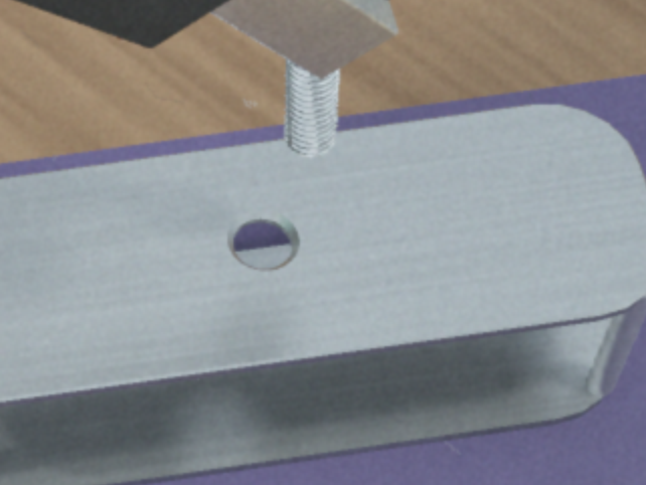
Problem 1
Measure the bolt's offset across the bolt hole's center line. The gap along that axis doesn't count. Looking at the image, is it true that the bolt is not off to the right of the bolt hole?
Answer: No
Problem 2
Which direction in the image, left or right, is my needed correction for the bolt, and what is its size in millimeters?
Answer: Left, 4 mm
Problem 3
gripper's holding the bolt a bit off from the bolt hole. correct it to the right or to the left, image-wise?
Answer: to the left
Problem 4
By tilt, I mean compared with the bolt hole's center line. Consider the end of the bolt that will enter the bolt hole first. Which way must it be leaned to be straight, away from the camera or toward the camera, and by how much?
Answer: Toward the camera, 3°
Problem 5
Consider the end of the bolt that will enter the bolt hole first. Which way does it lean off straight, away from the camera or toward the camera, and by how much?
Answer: Away from the camera, 3°
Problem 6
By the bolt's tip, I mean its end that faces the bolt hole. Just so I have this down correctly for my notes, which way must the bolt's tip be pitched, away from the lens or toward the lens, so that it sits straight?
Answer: Toward
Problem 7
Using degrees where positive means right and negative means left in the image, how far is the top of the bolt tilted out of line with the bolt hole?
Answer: -6°
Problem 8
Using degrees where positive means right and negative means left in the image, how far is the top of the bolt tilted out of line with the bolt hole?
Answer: -6°
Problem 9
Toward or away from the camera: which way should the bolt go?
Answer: Toward the camera
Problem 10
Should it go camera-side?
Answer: Yes.
